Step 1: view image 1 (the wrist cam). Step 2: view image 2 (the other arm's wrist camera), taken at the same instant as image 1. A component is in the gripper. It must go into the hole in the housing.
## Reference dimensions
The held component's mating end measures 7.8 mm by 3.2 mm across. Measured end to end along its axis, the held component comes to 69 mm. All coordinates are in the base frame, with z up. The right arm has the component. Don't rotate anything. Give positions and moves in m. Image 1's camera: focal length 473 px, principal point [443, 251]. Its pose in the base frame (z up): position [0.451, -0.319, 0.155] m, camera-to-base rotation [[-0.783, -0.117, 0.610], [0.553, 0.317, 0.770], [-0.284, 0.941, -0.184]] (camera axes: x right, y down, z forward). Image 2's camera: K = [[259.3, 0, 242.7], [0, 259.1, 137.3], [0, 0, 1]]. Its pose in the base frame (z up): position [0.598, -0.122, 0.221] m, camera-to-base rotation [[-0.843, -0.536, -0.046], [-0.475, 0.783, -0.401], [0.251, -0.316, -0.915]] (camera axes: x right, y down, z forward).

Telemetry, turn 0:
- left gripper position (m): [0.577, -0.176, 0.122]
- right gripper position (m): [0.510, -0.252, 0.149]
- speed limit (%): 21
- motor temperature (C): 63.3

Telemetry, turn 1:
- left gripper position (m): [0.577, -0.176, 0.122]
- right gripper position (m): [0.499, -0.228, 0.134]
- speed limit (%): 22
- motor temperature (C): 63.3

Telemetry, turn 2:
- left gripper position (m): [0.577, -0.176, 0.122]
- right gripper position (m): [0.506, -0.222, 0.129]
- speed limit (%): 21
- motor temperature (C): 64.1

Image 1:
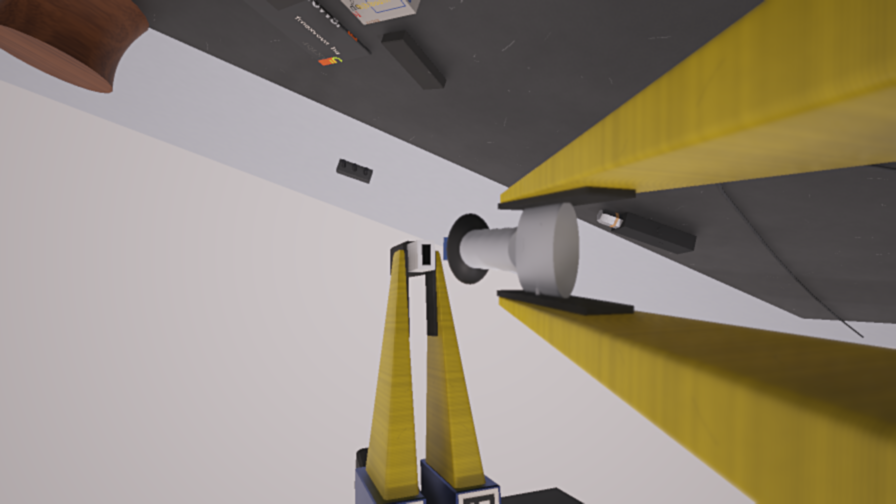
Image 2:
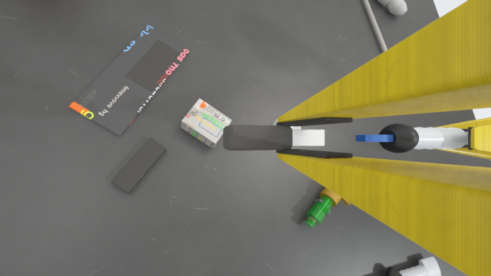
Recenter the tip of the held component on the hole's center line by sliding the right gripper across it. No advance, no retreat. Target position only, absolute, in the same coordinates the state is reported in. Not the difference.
[0.506, -0.222, 0.129]
